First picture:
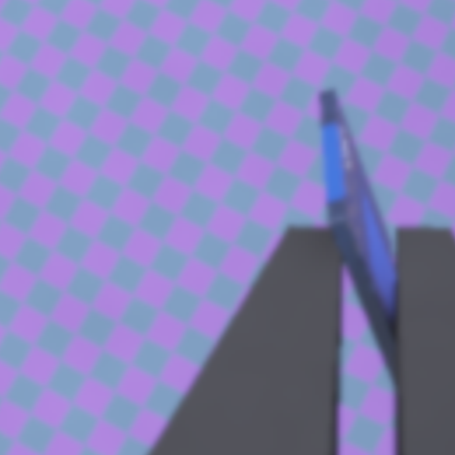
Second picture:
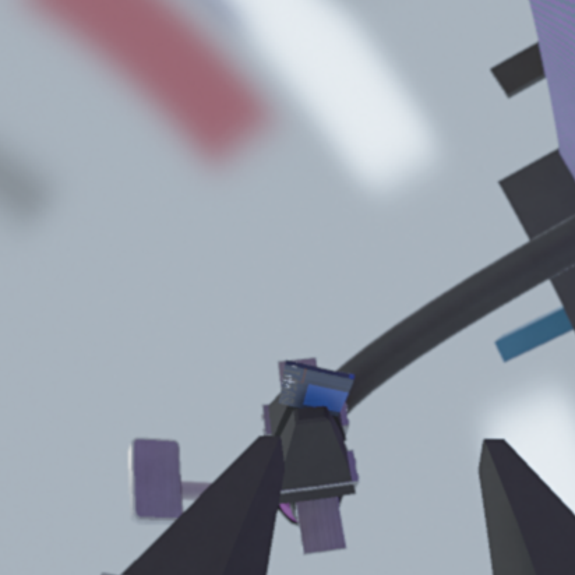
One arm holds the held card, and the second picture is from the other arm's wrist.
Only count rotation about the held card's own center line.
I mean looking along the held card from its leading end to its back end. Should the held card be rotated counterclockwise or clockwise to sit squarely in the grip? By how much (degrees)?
counterclockwise, 18°
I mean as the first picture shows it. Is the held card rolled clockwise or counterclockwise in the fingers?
counterclockwise
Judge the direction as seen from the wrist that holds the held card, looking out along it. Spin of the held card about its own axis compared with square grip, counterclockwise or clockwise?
counterclockwise
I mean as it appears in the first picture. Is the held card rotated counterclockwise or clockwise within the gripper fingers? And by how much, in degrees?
counterclockwise, 18°
